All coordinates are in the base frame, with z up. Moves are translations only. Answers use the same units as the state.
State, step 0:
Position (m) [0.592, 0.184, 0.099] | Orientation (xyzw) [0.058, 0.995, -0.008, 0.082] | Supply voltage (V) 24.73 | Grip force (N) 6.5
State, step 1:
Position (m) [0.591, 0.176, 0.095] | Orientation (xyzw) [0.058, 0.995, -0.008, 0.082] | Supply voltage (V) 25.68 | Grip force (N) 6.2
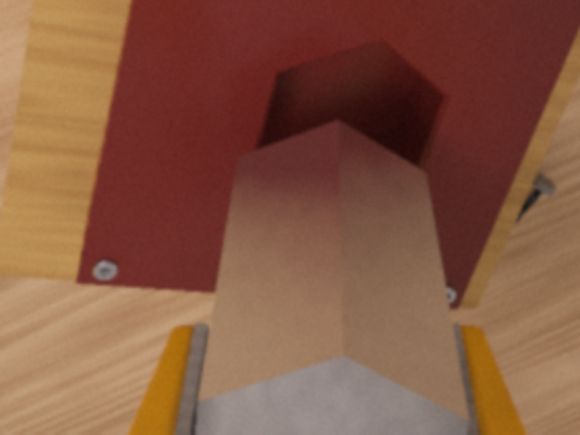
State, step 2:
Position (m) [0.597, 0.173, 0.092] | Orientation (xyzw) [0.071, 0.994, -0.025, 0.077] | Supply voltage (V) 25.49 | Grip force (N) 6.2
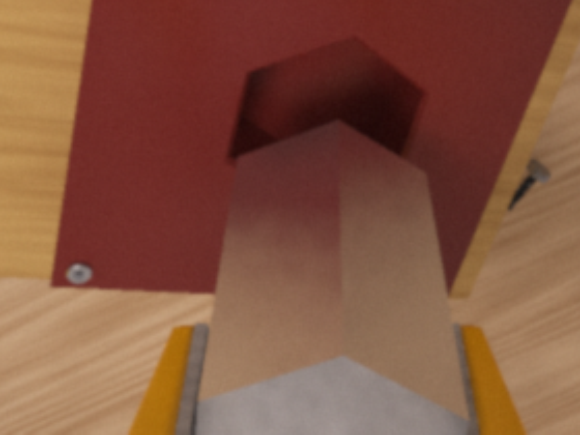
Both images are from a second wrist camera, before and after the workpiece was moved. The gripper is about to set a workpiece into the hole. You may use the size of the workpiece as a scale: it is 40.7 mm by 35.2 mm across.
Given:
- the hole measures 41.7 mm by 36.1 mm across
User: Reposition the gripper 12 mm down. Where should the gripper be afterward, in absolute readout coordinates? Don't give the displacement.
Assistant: [0.597, 0.173, 0.080]

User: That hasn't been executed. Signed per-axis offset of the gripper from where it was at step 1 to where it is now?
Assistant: [0.006, -0.003, -0.003]

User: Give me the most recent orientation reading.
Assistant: [0.071, 0.994, -0.025, 0.077]

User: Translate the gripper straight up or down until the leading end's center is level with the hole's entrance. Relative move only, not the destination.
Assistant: [0.000, 0.000, -0.013]
